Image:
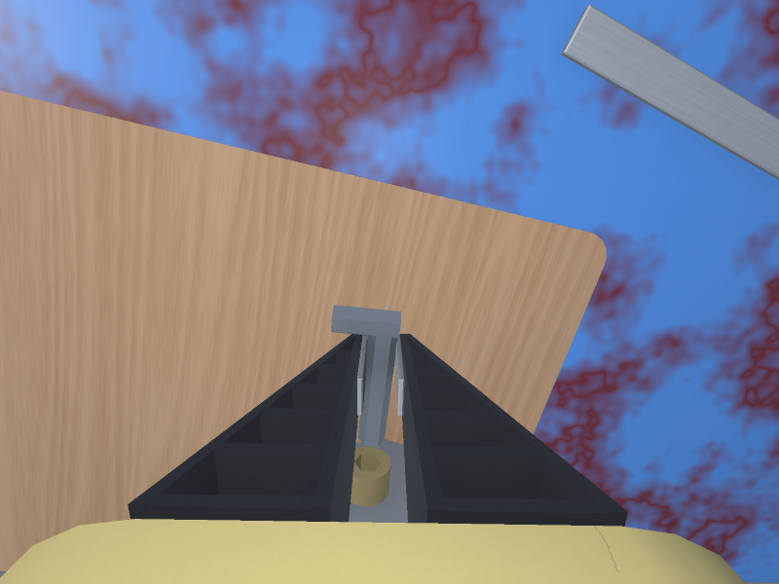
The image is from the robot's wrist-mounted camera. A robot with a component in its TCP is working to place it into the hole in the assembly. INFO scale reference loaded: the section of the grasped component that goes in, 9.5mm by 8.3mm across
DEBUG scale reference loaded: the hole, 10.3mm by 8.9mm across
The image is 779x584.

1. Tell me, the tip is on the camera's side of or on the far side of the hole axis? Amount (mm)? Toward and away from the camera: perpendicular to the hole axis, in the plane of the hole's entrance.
camera's side, 2.5 mm
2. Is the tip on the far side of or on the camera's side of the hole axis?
camera's side
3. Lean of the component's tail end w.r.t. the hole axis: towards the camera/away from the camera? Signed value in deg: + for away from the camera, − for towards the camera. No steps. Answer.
-3.4
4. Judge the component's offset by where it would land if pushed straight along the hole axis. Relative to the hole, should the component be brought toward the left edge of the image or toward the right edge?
It should be brought toward the left edge.
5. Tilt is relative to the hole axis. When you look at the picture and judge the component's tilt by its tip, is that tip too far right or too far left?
The tip is too far left.
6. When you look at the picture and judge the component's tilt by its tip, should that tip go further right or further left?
The tip should go further right.
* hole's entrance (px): x=367, y=462
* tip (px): x=371, y=439
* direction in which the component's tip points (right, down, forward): [-0.10, 0.91, 0.39]
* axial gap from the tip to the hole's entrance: 12.2 mm
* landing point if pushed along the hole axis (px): x=369, y=466
